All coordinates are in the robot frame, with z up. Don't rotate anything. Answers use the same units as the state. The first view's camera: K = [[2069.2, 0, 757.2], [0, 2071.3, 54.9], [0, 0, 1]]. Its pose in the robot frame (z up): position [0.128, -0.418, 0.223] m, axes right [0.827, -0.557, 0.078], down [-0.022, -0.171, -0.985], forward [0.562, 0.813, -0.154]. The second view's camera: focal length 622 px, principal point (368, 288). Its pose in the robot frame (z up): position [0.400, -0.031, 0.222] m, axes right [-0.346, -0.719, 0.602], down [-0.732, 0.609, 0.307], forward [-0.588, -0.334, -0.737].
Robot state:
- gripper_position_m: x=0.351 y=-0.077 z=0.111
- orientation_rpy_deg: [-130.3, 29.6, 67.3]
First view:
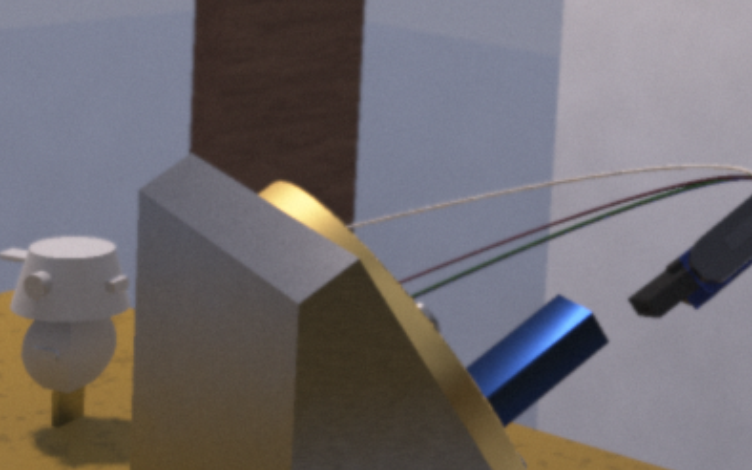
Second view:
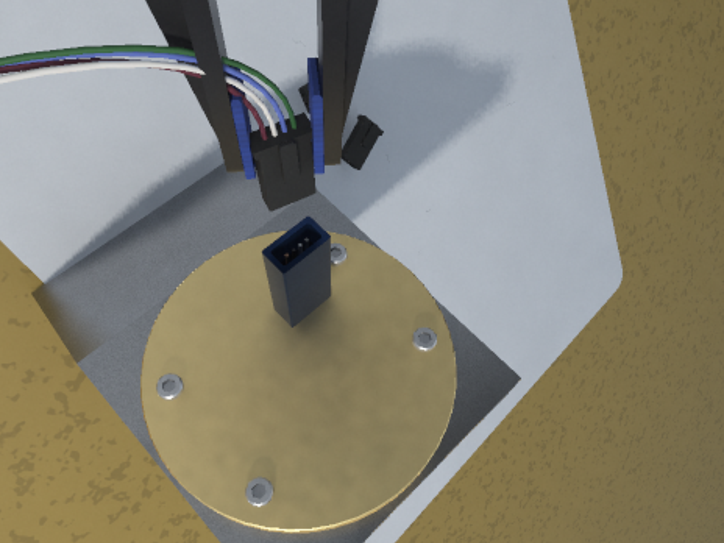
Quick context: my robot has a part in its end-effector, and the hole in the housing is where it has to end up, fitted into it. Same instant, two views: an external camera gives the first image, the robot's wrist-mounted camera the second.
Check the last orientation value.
[-130.3, 29.6, 67.3]
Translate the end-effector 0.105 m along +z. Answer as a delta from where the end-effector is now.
x=0.000 y=0.000 z=0.105
